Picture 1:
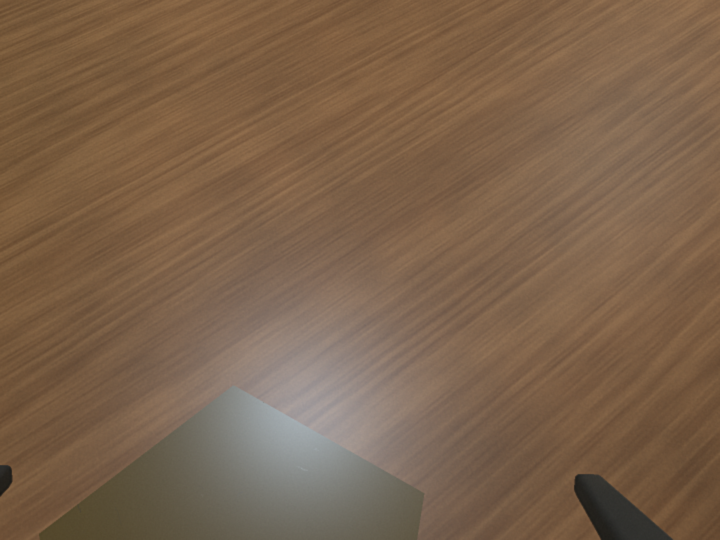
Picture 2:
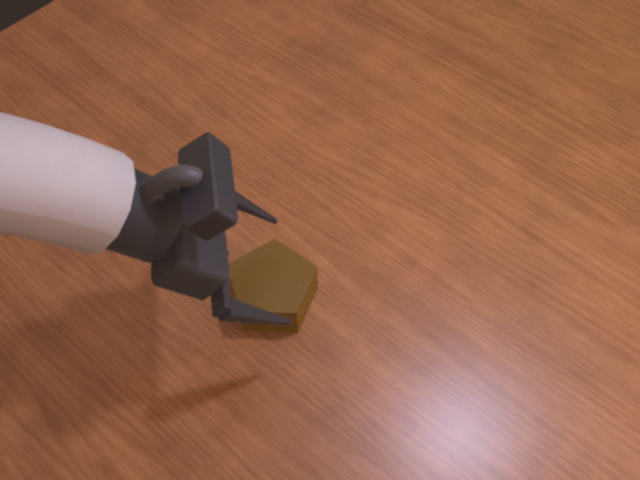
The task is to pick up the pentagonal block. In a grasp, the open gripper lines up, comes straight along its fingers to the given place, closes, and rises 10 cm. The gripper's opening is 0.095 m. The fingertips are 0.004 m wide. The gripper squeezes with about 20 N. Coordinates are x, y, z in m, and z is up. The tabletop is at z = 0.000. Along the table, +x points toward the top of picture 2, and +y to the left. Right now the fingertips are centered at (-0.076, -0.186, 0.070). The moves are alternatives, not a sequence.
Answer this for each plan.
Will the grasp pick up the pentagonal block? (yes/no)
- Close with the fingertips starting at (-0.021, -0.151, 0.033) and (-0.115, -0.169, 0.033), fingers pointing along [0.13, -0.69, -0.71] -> yes
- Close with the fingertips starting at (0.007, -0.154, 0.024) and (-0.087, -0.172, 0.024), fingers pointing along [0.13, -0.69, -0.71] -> no
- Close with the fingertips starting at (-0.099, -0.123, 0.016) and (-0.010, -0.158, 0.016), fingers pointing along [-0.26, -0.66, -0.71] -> no
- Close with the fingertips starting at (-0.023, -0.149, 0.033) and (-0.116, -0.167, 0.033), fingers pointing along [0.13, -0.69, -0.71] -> yes
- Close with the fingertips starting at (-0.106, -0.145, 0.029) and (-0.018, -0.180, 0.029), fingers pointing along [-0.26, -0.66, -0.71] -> yes
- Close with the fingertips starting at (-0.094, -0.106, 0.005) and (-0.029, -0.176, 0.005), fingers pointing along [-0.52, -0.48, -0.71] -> no
